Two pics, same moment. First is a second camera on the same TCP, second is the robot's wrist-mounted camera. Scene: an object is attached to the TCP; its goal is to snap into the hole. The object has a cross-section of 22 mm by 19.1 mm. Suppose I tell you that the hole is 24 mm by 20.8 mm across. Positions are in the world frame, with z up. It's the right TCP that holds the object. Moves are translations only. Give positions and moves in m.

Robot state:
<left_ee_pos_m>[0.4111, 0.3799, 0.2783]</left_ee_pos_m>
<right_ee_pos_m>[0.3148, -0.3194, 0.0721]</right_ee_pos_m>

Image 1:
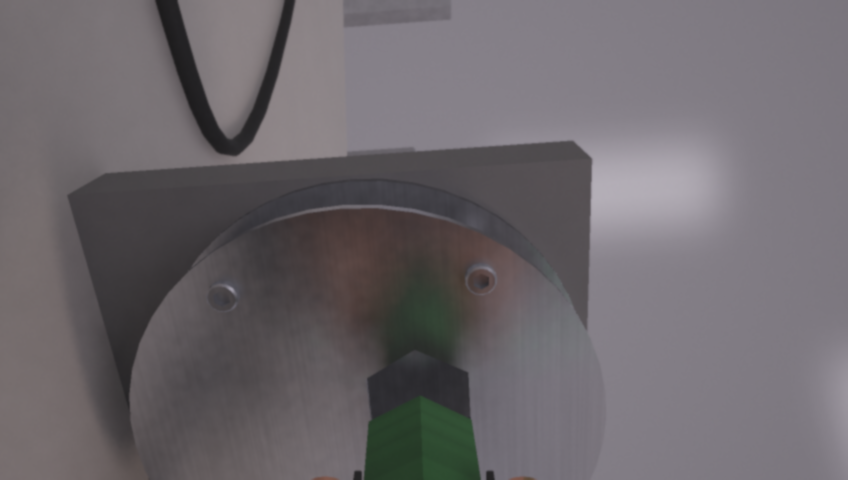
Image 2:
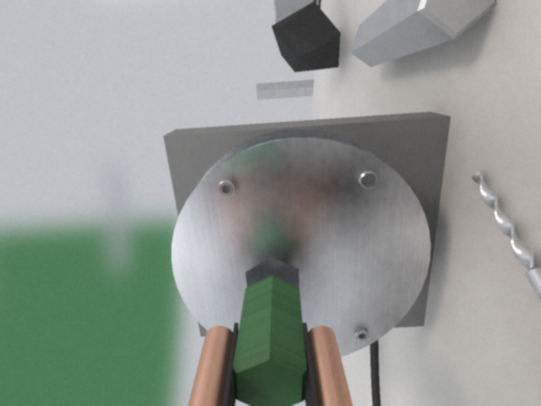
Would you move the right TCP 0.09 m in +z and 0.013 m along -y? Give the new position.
[0.3148, -0.3324, 0.1621]
